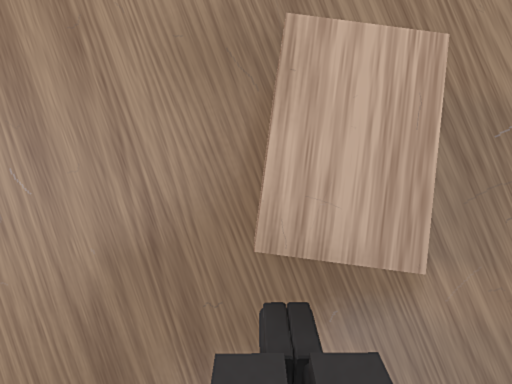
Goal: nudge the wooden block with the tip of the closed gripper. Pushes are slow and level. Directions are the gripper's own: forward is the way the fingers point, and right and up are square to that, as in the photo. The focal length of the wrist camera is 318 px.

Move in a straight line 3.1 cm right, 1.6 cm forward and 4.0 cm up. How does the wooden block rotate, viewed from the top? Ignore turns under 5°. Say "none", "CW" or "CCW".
CCW

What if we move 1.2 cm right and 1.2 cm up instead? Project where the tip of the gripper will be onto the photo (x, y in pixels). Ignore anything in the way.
[323, 294]
